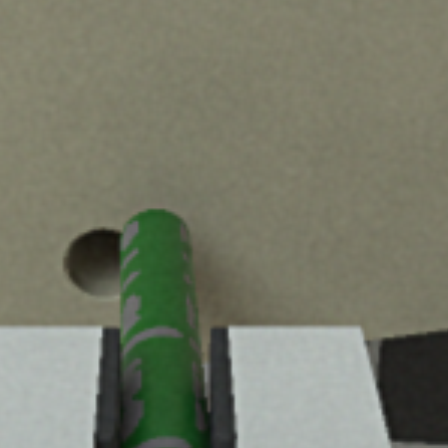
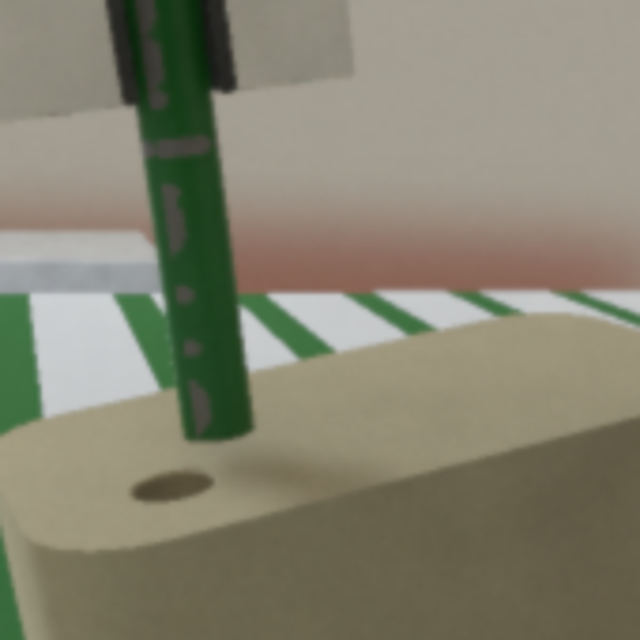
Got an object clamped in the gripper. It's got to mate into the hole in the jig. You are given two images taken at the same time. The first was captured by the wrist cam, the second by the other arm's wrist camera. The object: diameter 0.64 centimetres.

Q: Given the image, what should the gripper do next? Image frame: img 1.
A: Shift the object 4.6 mm left and 3.9 mm to the far side. Then slide it straight in.
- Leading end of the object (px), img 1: (155, 241)
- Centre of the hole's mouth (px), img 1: (103, 264)
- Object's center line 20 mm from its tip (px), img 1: (160, 340)
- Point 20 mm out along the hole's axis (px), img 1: (95, 369)
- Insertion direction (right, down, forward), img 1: [0.00, -0.30, 0.95]
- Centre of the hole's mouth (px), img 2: (173, 485)
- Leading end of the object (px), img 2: (219, 431)
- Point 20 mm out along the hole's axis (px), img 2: (133, 253)
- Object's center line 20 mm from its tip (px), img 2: (188, 203)
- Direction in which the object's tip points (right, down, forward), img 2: [0.10, 0.95, 0.28]
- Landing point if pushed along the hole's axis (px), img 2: (223, 461)
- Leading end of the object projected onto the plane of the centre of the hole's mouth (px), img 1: (155, 228)

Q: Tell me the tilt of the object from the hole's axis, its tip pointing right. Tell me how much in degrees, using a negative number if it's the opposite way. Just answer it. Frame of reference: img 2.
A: -1

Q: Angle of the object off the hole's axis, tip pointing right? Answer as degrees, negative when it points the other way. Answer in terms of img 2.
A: -1
